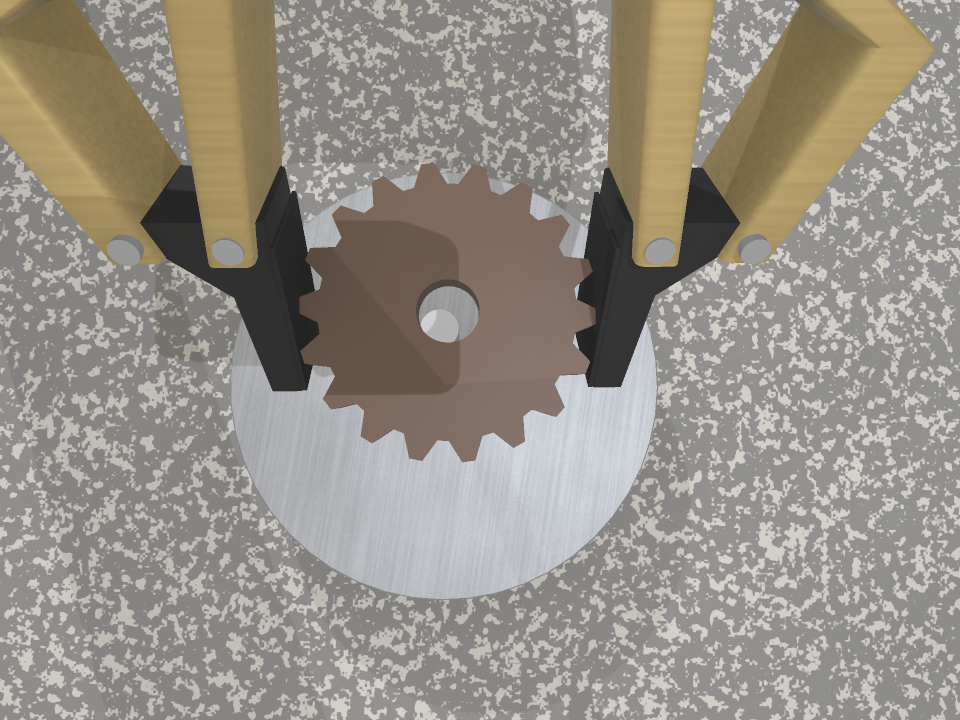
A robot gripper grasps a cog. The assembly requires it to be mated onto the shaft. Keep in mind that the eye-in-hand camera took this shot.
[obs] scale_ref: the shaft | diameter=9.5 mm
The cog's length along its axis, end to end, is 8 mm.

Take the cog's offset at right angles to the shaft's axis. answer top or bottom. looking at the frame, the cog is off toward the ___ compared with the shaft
bottom

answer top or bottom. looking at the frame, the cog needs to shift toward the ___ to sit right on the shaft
top
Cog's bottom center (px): (448, 315)
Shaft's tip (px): (439, 328)
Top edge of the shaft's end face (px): (439, 309)
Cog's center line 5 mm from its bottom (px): (448, 312)
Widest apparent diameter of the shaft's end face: 39 px
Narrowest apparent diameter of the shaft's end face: 38 px
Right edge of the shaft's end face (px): (458, 328)
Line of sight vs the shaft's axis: 6°
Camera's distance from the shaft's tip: 15.4 cm
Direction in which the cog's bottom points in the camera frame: [-0.03, 0.05, 1.00]
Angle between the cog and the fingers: 45°

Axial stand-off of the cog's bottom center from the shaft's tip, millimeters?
Unclear when looking along the axis: roughly 22 to 39 mm. A look from the side would settle it.
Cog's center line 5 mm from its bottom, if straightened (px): (448, 312)
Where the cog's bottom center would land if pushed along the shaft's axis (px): (452, 332)
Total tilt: 0°
